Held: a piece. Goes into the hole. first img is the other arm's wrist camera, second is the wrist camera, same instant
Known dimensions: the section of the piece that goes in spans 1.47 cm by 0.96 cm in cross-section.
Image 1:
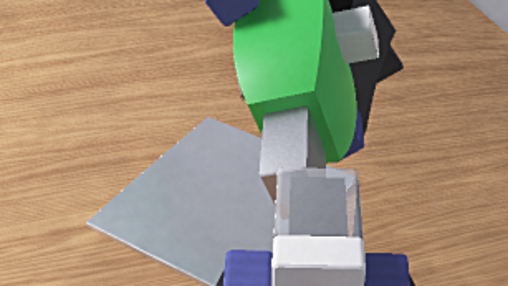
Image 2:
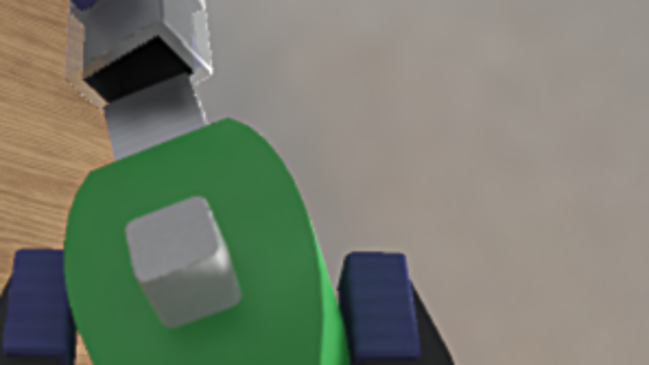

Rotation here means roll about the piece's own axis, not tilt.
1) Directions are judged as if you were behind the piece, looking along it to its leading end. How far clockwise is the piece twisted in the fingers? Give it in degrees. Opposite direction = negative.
-19

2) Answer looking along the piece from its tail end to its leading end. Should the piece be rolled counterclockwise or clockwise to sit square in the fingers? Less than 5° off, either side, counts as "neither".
Clockwise
